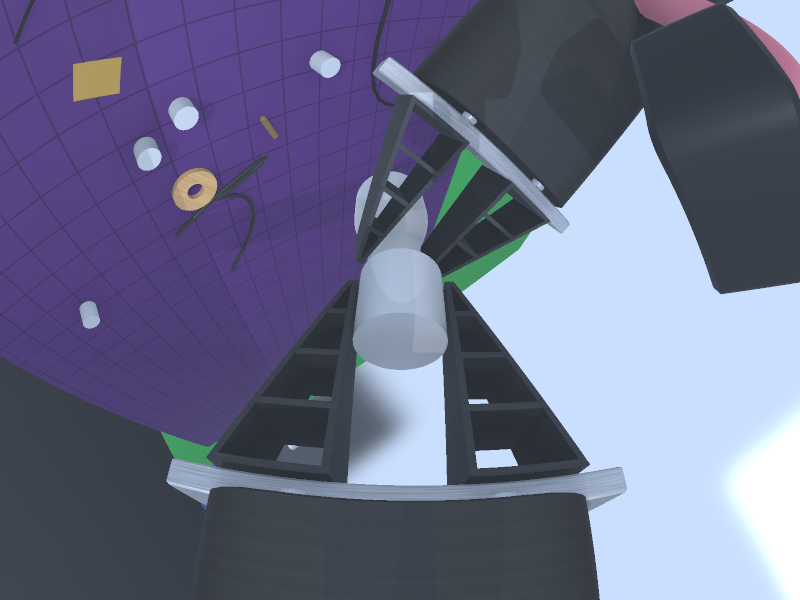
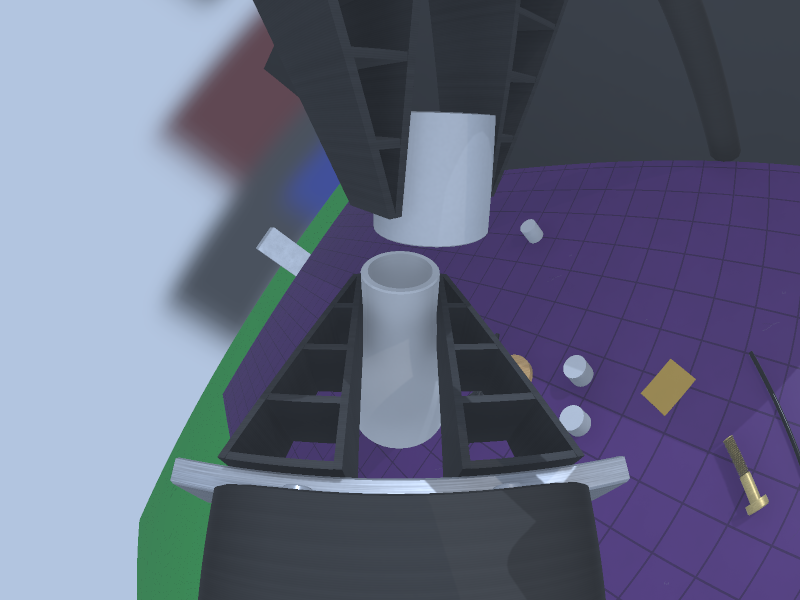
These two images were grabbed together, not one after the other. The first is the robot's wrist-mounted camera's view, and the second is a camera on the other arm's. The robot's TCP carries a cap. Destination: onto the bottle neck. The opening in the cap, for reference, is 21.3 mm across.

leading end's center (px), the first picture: (401, 279)
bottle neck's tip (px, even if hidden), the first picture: (395, 275)
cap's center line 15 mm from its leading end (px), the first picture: (400, 317)
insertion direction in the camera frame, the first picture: [-0.05, -0.64, 0.77]
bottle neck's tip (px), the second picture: (400, 269)
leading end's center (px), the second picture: (430, 226)
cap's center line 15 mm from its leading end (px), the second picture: (432, 156)
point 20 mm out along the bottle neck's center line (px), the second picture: (400, 196)
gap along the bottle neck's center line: 16.6 mm
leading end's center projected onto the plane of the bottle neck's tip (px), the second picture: (427, 289)
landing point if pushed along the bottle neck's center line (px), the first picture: (398, 249)
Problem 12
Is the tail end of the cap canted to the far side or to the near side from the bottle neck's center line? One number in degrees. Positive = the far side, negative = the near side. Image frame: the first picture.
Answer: 5
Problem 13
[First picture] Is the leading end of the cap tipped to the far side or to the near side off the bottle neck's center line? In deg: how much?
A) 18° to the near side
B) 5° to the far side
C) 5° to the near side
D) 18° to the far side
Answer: C
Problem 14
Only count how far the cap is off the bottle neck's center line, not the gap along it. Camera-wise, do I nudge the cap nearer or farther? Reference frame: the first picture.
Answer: farther
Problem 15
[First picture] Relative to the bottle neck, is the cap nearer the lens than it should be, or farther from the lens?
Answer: Nearer
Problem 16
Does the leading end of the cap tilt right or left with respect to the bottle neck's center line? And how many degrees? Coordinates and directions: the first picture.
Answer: 4° right
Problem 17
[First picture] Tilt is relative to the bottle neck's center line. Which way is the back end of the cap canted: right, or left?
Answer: It's canted left.
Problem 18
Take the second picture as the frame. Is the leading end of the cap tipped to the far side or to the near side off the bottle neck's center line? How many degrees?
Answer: 7° to the near side
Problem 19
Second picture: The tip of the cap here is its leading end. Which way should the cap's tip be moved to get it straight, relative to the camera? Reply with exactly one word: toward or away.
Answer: away
